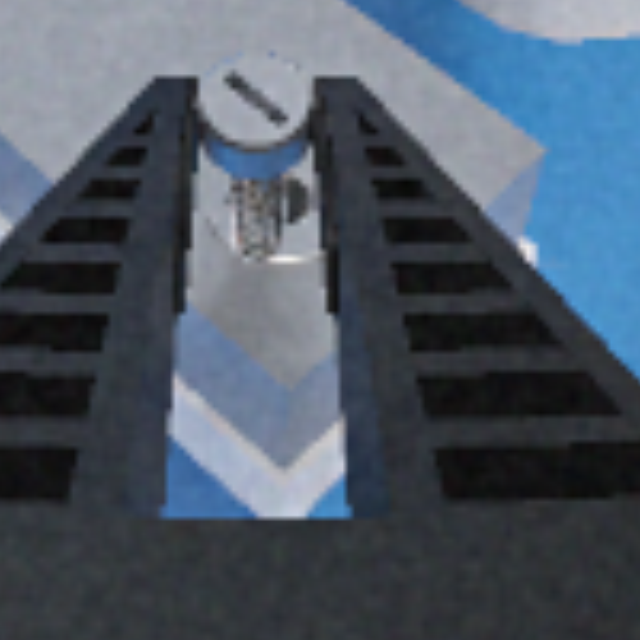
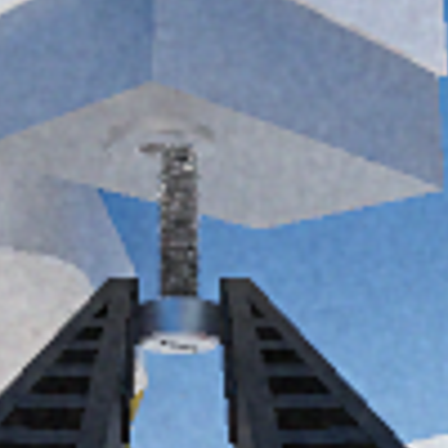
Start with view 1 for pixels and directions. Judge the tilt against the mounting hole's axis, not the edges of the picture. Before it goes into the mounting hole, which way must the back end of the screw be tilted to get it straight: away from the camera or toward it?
The back end must be tilted 5° away from the camera.
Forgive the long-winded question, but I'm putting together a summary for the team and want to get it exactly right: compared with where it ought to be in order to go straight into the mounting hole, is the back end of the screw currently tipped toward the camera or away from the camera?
Toward
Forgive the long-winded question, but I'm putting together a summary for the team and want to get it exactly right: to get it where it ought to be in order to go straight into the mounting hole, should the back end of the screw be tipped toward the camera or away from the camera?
Away
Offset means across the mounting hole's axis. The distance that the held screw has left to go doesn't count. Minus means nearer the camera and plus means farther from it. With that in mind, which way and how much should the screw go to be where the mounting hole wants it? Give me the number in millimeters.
+7 mm
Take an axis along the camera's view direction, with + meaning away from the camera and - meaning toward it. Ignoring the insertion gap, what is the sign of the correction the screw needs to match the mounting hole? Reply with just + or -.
+
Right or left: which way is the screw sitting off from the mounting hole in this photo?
left
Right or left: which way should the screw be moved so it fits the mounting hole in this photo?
right
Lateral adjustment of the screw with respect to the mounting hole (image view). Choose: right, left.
Right
